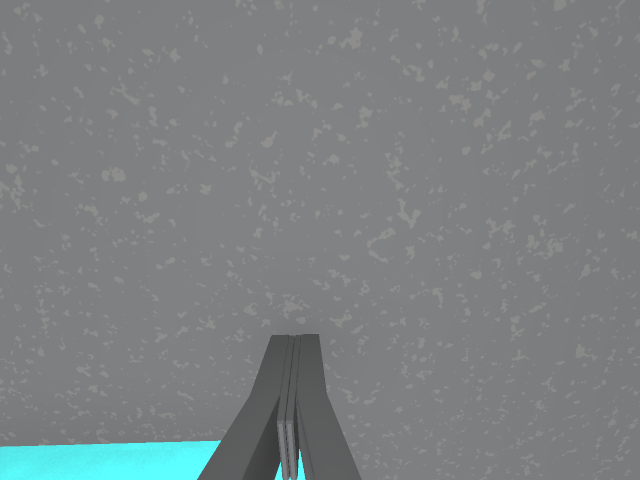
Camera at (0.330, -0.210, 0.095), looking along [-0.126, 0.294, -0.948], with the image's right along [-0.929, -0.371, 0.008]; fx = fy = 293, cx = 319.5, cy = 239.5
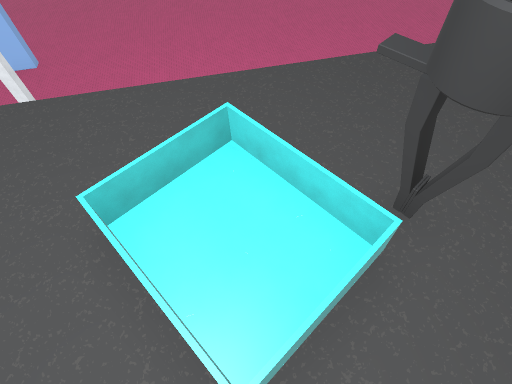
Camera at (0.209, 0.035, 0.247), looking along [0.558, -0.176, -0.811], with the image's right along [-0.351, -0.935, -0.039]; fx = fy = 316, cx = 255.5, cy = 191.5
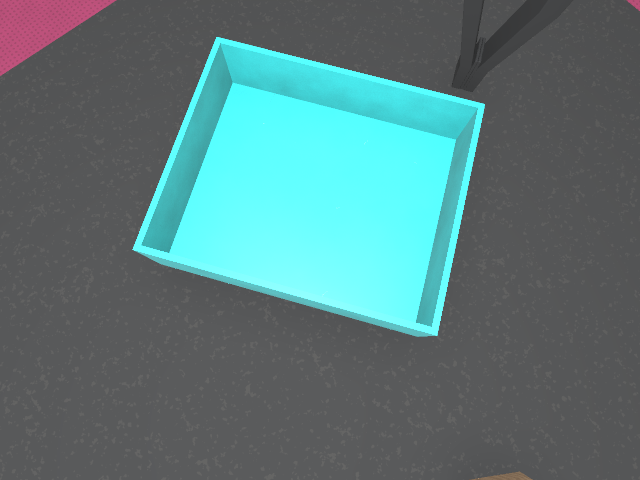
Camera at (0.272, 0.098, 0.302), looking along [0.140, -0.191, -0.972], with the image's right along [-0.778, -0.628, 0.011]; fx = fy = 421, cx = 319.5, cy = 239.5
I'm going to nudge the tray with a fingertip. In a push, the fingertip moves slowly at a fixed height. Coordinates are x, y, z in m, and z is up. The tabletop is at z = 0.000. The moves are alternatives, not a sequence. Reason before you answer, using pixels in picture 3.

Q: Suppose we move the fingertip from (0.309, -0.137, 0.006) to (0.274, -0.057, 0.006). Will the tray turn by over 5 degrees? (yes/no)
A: Center of mass: (317, 191)
Path: (464, 78) to (442, 176)
Looking along the push, its line passes 0.087 m left of the center of mass.
Pushing on the left turns it clockwise.
Answer: yes

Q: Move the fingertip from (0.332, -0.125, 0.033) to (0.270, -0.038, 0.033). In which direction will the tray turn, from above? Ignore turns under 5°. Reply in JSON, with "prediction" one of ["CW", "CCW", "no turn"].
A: Center of mass: (317, 191)
Path: (441, 50) to (443, 185)
Looking along the push, its line passes 0.086 m left of the center of mass.
Pushing on the left turns it clockwise.
Answer: {"prediction": "CW"}

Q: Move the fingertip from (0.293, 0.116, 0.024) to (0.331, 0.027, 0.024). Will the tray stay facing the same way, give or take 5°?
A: Center of mass: (317, 191)
Path: (272, 344) to (313, 206)
Looking along the push, its line passes 0.001 m right of the center of mass.
That leaves almost no lever to turn it.
Answer: Yes.
